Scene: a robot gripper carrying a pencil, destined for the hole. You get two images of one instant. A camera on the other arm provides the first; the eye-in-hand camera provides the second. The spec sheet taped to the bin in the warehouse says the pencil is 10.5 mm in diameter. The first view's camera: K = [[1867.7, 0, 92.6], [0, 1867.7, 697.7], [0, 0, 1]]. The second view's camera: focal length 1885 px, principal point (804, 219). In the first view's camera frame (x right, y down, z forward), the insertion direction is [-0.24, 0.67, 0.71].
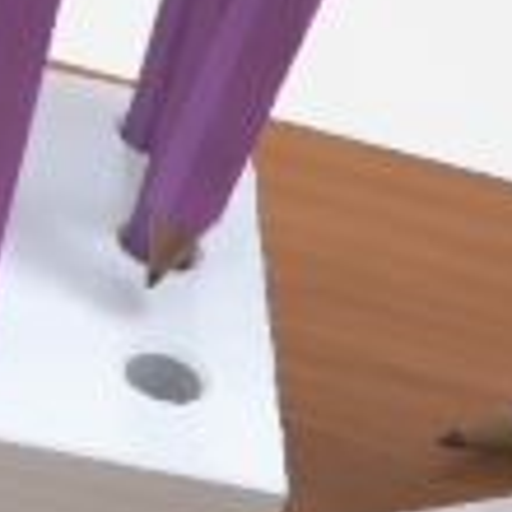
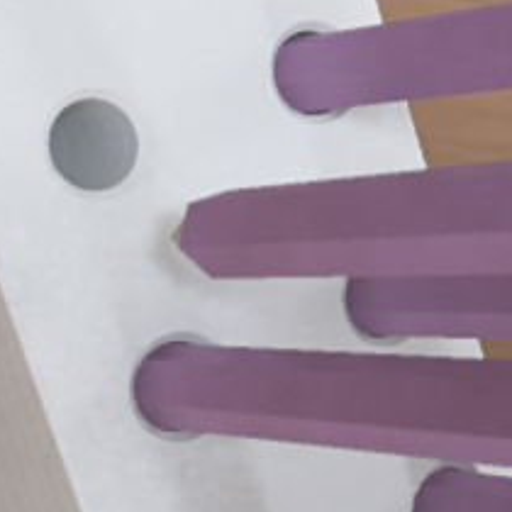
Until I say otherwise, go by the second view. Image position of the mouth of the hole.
(98, 144)

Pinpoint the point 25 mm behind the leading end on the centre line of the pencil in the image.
(265, 231)

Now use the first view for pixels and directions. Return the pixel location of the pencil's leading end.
(149, 285)

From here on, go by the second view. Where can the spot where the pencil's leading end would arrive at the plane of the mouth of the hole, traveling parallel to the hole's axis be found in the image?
(157, 237)

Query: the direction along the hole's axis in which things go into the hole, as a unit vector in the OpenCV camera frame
[-0.72, 0.02, 0.70]

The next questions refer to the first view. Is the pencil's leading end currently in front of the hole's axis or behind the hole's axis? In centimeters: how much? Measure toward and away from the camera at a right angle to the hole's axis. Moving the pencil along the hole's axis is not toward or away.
1.19 cm behind

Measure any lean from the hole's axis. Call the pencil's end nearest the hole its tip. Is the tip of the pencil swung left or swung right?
It's swung left.

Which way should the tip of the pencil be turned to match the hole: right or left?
Right

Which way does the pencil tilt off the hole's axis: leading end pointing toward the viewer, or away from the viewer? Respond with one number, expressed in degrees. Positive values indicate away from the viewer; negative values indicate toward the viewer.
1

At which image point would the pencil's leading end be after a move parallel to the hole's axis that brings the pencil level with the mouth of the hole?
(141, 312)

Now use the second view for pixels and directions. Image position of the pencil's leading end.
(175, 236)

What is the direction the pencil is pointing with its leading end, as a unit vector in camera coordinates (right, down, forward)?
[-0.65, 0.03, 0.76]

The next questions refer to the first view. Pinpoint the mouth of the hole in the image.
(165, 372)

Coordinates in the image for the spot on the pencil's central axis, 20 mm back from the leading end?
(202, 167)

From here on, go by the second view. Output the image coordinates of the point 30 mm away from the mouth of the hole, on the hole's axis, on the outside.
(227, 130)

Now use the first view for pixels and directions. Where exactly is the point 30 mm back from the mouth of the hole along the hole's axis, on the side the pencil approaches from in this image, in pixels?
(229, 181)
